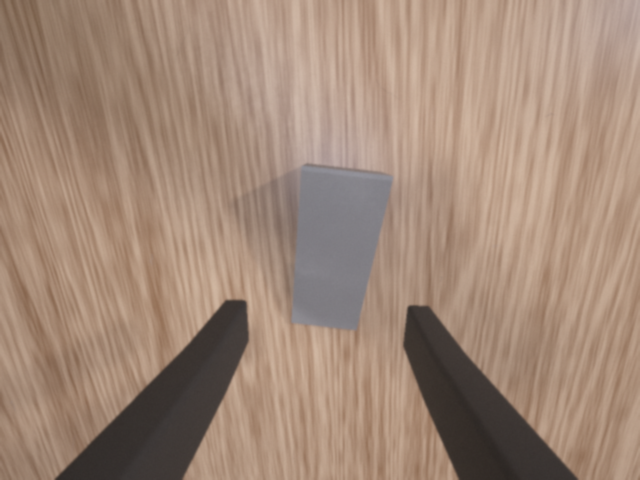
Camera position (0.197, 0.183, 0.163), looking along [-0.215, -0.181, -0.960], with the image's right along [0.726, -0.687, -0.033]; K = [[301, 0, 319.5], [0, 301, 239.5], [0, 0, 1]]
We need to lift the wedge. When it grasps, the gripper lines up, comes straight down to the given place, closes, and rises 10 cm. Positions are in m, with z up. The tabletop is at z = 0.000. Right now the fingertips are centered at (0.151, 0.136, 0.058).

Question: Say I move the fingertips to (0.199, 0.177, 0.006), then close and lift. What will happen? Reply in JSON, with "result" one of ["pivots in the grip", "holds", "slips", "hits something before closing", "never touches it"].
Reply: {"result": "holds"}

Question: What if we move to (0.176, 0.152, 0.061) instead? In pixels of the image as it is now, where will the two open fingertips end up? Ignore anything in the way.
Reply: (260, 257) and (433, 262)

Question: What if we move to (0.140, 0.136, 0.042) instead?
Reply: (241, 316) and (378, 321)
